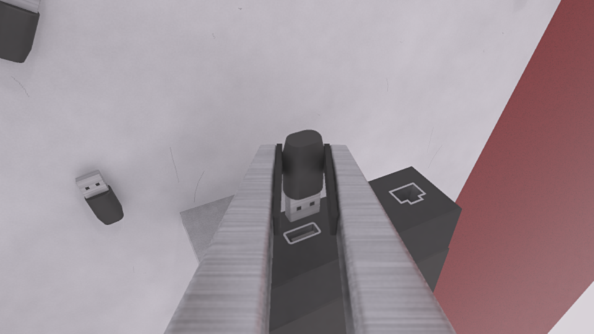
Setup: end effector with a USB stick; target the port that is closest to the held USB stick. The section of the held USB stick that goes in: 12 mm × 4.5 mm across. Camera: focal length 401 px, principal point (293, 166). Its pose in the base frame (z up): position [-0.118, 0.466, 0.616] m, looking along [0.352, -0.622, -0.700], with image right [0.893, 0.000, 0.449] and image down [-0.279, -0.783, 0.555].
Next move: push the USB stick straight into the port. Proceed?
Yes. It's lined up and straight, so push it straight in.

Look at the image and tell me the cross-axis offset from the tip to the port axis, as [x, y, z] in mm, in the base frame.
[0.1, 0.0, -0.1]

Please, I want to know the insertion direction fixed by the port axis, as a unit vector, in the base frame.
[0.00, -1.00, 0.00]

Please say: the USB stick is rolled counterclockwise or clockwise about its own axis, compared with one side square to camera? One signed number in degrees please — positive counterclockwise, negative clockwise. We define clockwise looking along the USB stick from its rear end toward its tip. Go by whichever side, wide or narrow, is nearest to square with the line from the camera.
+28

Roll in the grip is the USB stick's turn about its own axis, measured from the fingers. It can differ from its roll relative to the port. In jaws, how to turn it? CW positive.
+27°

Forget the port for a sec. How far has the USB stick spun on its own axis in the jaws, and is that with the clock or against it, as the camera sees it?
27 degrees against the clock

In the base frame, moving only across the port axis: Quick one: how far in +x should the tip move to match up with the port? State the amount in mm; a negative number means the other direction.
+0.1

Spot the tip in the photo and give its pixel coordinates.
(302, 213)

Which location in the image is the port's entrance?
(302, 232)

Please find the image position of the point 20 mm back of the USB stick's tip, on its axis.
(303, 171)

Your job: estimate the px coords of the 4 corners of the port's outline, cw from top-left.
(284, 234), (313, 223), (319, 231), (290, 242)

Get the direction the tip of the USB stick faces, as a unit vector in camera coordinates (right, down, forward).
[0.00, 0.78, 0.62]

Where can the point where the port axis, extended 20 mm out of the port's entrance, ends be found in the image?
(302, 194)

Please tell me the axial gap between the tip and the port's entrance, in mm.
10.7 mm

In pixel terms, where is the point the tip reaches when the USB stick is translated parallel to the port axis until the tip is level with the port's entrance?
(302, 233)

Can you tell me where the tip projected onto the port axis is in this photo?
(302, 213)
